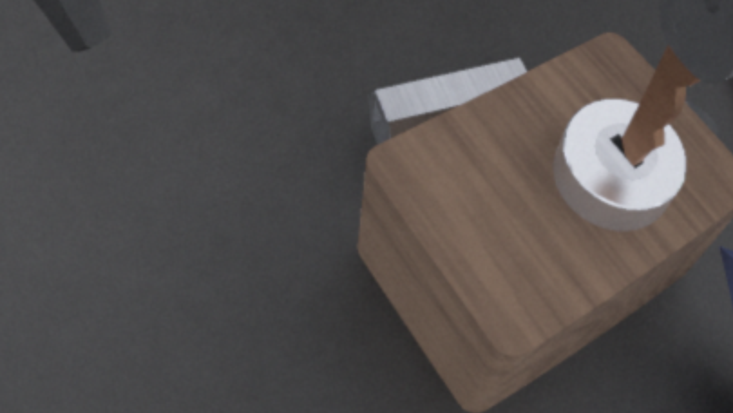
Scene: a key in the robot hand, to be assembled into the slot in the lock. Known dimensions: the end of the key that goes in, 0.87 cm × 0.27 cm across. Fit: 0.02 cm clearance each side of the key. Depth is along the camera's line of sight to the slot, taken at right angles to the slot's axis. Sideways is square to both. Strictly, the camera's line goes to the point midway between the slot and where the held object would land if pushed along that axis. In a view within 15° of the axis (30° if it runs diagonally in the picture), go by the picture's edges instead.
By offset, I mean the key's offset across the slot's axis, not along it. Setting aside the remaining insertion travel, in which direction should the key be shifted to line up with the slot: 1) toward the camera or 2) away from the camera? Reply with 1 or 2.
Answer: 2
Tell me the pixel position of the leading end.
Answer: [633, 159]
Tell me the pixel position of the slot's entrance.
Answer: [626, 151]
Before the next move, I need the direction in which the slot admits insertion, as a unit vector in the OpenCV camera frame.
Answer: [0.00, 0.60, 0.80]
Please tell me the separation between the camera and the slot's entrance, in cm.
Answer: 18.3 cm
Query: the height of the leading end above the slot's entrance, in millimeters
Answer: 5.5 mm
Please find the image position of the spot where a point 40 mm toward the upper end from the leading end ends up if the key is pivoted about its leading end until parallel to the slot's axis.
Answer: [702, 31]
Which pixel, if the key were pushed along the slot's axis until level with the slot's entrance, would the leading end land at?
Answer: [626, 173]
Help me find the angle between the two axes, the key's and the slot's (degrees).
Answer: 0.0°
